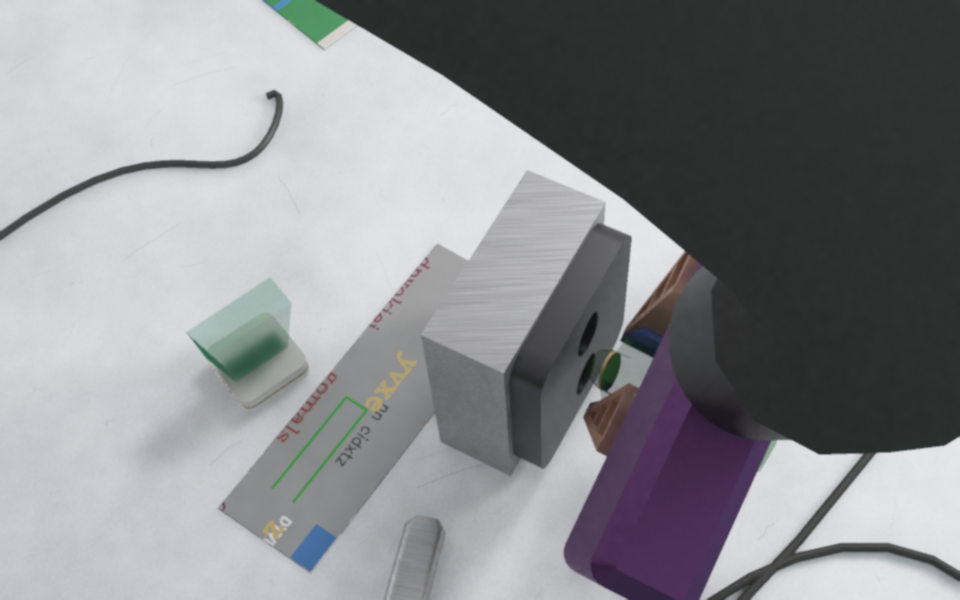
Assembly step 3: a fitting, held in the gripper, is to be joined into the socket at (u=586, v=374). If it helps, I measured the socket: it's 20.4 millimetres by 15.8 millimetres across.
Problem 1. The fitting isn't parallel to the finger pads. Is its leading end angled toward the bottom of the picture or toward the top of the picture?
Up

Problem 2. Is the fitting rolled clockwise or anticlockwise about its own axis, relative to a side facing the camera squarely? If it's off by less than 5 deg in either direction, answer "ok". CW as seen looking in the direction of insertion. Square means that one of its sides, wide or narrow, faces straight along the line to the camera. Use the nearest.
Clockwise

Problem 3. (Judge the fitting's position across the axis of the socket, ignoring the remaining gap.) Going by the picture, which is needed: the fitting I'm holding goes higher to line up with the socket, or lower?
lower

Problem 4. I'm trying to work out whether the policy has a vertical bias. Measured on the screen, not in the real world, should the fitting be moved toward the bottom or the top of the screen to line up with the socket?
Bottom

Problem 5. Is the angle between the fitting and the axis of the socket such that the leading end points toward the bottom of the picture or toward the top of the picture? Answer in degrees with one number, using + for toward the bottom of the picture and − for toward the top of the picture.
-1

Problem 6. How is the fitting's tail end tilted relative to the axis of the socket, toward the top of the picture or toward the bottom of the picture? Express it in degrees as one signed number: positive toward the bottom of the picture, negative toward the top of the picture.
1

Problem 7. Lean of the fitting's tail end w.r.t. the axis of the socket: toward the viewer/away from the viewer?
Toward

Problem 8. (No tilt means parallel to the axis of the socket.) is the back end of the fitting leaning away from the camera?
no

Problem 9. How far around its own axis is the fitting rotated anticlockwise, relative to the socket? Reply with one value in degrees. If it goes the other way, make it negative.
-1

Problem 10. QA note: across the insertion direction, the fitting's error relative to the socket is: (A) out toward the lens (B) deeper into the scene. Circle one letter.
A

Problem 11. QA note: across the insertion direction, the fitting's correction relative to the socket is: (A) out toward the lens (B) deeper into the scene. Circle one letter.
B

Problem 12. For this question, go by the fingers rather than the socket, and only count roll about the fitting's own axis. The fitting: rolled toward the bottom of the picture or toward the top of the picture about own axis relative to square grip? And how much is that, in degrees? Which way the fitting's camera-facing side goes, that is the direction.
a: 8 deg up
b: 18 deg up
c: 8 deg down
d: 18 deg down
b
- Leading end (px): (596, 365)
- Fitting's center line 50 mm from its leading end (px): (724, 426)
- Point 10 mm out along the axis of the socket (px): (610, 385)
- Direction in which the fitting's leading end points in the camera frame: [-0.82, -0.39, 0.41]
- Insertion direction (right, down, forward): [-0.88, -0.39, 0.28]
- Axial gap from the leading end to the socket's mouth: 5.8 mm
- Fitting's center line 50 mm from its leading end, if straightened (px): (728, 424)
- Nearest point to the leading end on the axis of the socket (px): (600, 380)
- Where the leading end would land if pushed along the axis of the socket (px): (581, 358)
